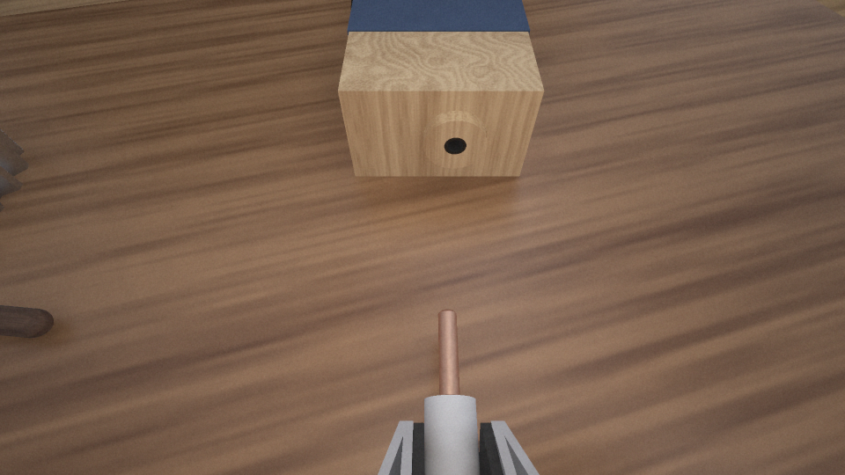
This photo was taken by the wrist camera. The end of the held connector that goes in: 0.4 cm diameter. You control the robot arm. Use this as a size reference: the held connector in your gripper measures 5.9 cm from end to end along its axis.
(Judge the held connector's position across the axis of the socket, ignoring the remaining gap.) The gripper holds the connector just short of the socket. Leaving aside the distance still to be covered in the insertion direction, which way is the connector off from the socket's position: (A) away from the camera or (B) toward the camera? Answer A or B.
A

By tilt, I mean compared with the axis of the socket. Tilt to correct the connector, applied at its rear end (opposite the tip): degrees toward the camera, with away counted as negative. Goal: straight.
2.4°

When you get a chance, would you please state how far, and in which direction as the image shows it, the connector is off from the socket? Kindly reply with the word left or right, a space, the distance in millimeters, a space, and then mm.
left 4 mm

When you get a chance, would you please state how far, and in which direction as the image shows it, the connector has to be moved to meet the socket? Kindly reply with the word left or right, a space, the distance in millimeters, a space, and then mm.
right 4 mm

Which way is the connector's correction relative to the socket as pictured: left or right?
Right
